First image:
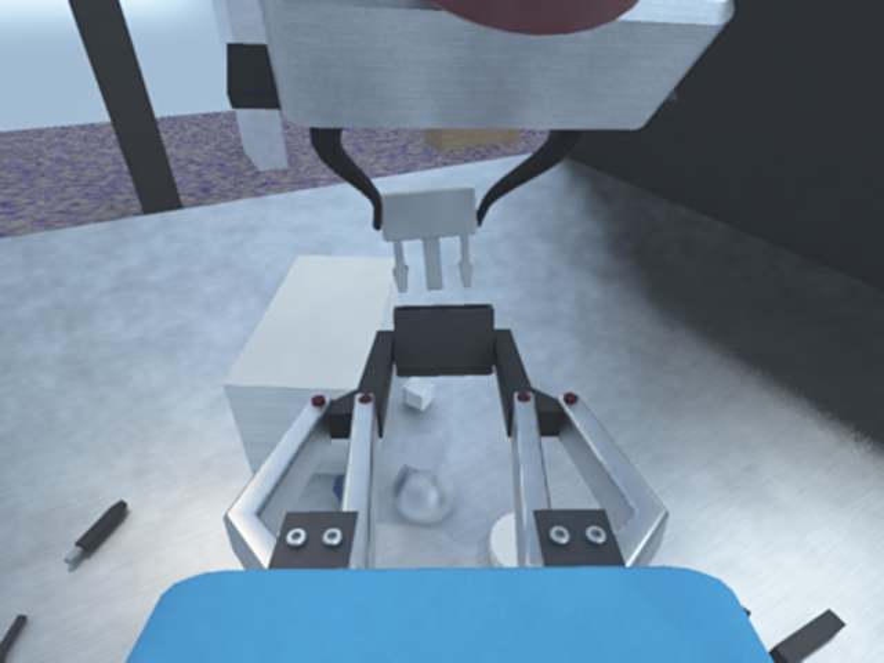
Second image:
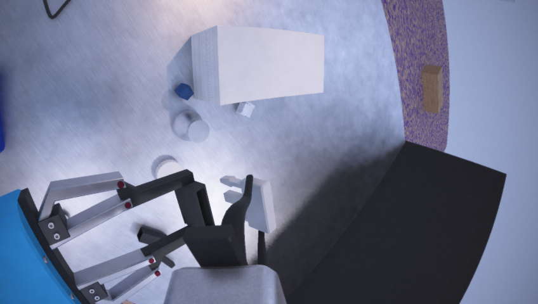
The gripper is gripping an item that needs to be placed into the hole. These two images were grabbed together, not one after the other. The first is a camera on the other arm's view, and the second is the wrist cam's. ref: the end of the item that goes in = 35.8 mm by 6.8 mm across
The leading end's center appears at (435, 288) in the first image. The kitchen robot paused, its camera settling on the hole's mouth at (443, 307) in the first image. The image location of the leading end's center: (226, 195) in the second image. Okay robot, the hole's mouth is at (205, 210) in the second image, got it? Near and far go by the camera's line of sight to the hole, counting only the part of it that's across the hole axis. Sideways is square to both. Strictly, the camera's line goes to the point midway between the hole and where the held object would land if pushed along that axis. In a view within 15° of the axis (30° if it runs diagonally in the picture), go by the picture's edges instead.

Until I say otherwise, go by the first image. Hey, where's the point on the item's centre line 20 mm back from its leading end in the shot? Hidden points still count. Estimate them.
(431, 243)
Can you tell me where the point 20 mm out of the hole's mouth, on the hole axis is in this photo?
(442, 258)
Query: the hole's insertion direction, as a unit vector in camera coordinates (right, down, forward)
[0.02, 0.96, 0.27]
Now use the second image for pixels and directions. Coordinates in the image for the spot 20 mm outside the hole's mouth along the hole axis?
(225, 218)
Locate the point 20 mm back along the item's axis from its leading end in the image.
(245, 201)
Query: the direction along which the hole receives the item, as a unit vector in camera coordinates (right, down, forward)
[-0.85, -0.14, 0.51]
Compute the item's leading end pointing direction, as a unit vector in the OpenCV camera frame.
[-0.79, -0.11, 0.60]
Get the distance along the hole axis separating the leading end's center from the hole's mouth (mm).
4
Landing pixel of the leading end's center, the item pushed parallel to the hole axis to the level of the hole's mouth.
(223, 194)
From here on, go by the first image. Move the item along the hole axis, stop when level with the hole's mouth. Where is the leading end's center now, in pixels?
(435, 297)
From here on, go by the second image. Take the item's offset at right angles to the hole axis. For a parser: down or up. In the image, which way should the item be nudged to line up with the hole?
down
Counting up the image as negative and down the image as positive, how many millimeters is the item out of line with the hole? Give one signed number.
-17 mm
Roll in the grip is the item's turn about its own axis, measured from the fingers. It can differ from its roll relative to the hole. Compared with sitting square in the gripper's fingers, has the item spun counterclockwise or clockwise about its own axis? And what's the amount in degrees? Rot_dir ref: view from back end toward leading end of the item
10° clockwise
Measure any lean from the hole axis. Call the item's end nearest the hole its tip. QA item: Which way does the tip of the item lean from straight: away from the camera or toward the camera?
The tip leans 6° away from the camera.
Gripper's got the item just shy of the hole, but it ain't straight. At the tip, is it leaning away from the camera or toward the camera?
Away
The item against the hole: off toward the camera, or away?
away
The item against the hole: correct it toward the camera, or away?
toward the camera
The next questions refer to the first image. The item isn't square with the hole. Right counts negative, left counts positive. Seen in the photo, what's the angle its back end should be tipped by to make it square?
-4°
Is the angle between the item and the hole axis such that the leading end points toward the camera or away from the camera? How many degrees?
5° away
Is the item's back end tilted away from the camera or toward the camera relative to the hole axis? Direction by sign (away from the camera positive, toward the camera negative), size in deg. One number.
-5
